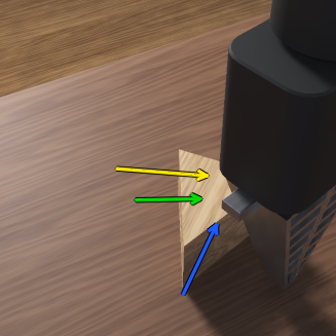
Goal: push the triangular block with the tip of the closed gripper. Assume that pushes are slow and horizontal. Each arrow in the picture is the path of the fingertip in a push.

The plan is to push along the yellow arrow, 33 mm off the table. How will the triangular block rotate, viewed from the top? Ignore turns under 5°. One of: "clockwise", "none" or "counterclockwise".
clockwise
